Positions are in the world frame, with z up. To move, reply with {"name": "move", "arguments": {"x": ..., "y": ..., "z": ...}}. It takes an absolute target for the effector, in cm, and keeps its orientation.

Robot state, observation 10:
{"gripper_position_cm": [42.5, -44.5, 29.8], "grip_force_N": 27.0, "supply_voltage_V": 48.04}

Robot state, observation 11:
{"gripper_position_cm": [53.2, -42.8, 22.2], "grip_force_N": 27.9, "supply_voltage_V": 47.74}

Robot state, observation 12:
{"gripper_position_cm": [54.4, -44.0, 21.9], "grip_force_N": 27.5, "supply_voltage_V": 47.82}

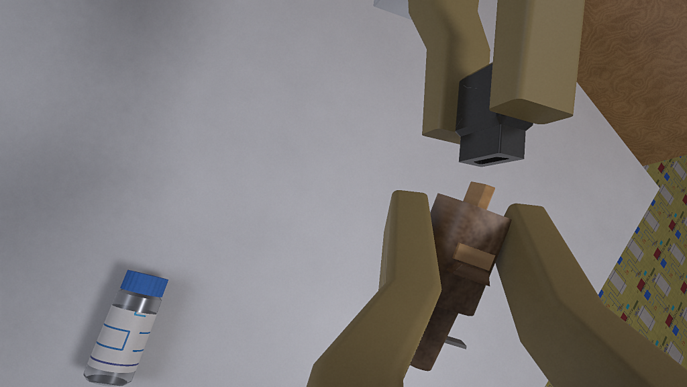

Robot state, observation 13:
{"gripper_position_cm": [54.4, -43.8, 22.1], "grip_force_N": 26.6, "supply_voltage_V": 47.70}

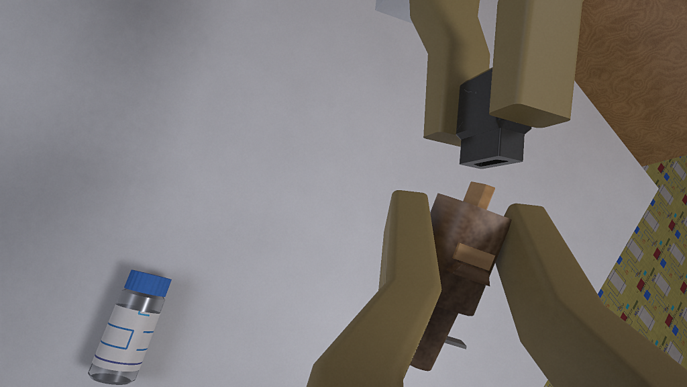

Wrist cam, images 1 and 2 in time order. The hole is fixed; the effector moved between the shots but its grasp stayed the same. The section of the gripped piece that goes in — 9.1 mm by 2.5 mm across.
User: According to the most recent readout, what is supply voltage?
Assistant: 47.70 V

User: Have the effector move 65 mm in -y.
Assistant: {"name": "move", "arguments": {"x": 54.4, "y": -50.3, "z": 22.1}}

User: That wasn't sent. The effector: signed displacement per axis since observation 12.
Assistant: [0.0, 0.2, 0.2]
